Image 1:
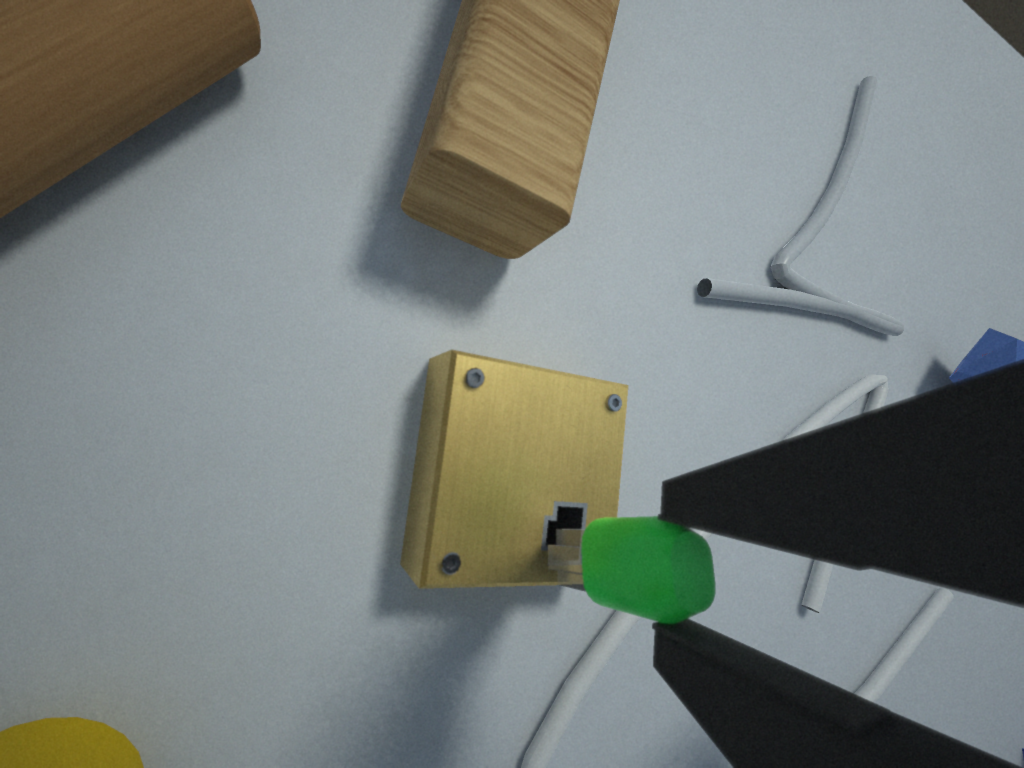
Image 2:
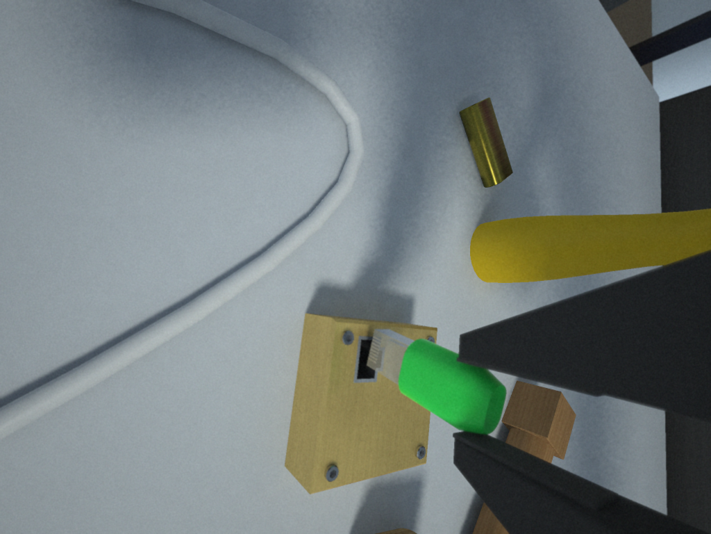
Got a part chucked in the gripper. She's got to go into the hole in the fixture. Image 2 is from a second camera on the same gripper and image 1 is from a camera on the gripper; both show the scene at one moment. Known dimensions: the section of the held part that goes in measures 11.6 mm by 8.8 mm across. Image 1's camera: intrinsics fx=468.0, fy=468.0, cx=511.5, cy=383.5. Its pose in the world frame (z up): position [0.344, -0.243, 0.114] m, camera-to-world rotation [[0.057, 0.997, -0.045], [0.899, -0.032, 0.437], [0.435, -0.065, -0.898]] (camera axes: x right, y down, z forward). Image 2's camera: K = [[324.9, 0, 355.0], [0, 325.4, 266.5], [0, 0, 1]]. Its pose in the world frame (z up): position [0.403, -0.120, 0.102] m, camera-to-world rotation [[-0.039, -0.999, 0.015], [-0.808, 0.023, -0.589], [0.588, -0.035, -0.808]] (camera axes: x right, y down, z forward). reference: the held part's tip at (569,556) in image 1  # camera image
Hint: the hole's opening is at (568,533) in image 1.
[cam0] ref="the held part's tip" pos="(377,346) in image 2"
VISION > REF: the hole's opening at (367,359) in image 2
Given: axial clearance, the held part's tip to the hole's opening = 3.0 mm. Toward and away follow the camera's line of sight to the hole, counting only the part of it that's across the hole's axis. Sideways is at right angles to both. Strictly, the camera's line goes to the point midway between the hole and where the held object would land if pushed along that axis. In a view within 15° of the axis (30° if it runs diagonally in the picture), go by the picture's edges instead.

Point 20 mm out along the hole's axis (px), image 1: (623,556)
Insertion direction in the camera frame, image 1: [-0.43, 0.06, 0.90]
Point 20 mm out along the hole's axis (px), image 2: (413,373)
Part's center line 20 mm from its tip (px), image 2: (427,373)
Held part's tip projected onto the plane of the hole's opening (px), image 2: (371,345)
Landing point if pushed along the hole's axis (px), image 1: (562,553)
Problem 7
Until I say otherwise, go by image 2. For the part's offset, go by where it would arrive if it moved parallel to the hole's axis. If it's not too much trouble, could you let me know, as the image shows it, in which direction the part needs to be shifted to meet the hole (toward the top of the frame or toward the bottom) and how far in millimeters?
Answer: Toward the bottom of the frame, 4.6 mm
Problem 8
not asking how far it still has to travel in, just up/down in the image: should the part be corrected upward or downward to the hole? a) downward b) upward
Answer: a
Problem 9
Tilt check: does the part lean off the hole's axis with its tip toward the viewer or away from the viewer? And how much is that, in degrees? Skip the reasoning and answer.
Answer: 7° toward
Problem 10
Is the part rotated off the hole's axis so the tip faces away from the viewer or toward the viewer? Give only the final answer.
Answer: Toward
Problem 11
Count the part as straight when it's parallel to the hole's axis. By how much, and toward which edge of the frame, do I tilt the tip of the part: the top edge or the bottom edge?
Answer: 10° toward the bottom edge
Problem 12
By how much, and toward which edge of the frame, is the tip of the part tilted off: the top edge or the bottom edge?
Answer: 10° toward the top edge
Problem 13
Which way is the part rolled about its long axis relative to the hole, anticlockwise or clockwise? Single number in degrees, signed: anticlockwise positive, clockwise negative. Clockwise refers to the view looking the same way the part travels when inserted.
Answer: 2
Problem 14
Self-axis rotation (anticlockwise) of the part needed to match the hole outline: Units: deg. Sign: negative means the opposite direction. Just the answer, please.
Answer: -2
